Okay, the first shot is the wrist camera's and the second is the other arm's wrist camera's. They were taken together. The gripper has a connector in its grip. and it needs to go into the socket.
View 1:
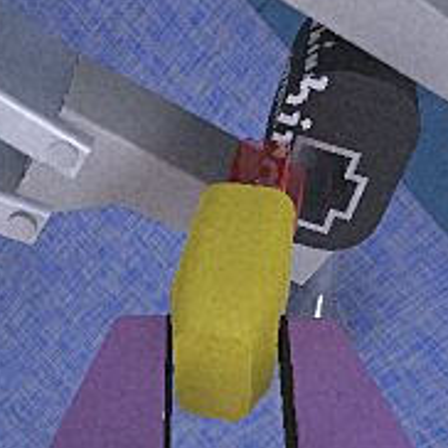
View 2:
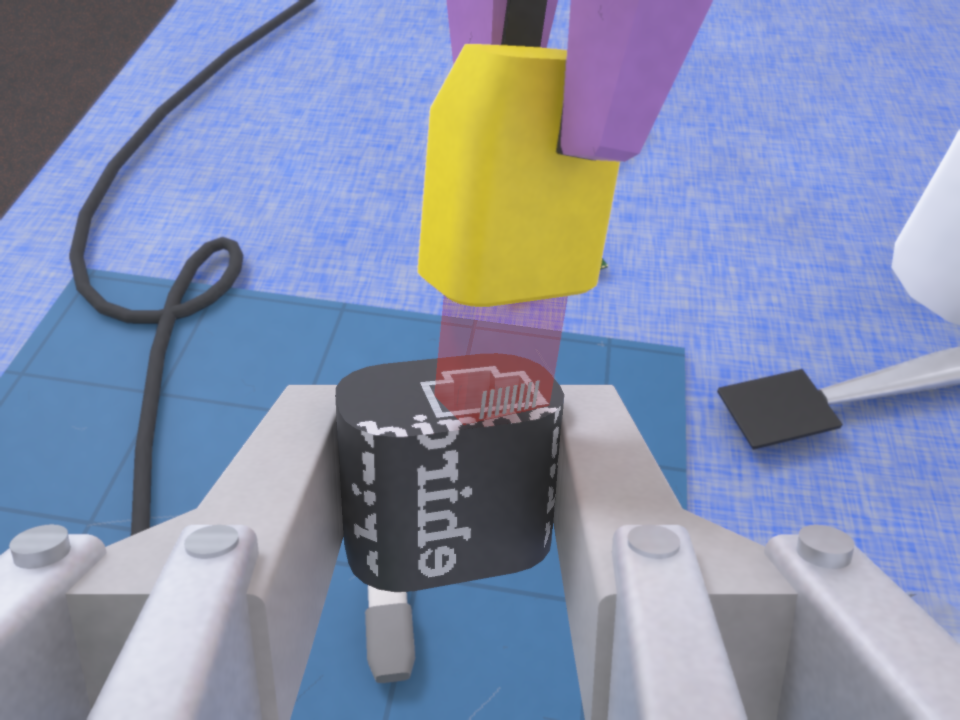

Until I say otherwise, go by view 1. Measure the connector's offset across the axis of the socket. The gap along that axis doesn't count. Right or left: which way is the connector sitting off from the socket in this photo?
left
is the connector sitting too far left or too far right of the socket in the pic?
too far left
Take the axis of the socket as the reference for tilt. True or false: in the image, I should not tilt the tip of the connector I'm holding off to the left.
False
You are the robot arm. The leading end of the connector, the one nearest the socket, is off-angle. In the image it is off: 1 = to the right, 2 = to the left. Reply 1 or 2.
1
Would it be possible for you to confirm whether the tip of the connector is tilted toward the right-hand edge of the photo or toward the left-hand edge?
It is tilted toward the right-hand edge.
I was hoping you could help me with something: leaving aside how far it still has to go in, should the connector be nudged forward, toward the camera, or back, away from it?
back
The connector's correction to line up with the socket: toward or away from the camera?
Away
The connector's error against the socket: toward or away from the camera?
Toward
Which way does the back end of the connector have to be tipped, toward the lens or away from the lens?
Toward the lens
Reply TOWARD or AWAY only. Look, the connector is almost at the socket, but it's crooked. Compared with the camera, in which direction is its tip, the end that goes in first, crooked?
TOWARD
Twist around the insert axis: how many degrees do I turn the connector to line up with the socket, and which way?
14°, clockwise
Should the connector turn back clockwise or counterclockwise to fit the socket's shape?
clockwise
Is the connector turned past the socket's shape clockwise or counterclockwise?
counterclockwise
